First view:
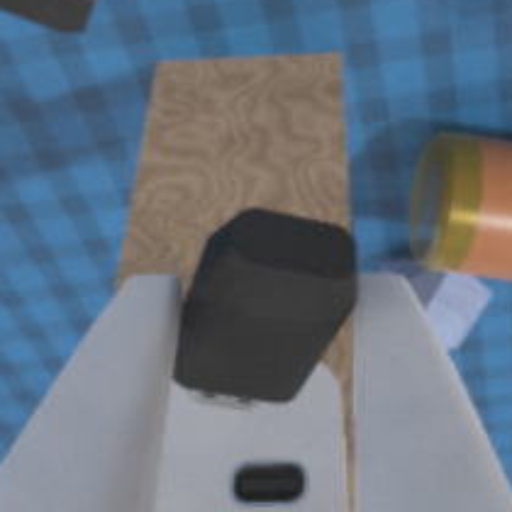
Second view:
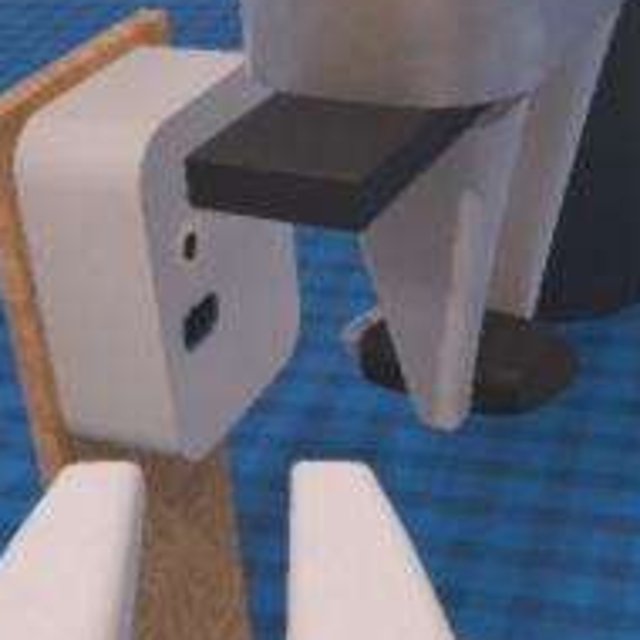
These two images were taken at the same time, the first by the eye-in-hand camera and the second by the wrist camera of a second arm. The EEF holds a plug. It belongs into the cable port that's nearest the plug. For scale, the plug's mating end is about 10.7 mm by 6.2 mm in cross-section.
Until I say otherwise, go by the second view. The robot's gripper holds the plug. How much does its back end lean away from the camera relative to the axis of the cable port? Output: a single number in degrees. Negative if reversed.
-21

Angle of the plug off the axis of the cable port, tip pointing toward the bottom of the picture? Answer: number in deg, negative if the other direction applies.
-4

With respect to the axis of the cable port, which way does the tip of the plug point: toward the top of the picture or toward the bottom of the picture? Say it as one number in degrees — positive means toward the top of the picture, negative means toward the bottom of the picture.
4

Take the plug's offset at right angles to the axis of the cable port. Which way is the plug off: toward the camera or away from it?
Away from the camera, 2.6 mm.

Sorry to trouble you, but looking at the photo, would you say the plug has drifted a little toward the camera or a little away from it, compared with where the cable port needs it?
away

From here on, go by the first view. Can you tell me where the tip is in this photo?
(224, 387)

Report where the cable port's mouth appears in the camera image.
(268, 482)

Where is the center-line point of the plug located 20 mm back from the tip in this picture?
(260, 314)

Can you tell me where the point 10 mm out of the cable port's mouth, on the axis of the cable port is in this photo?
(263, 449)

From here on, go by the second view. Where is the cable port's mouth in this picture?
(200, 320)

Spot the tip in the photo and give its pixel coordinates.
(365, 330)

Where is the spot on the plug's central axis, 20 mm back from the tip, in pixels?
(464, 355)

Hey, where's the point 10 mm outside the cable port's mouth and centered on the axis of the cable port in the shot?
(255, 329)

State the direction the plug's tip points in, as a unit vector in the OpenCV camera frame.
[-0.67, -0.20, 0.71]

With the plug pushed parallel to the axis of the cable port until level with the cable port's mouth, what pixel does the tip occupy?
(210, 305)

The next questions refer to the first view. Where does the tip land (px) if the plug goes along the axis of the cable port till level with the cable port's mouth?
(245, 488)

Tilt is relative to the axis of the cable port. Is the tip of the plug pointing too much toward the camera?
No

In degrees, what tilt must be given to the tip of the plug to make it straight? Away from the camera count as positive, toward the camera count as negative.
-12°
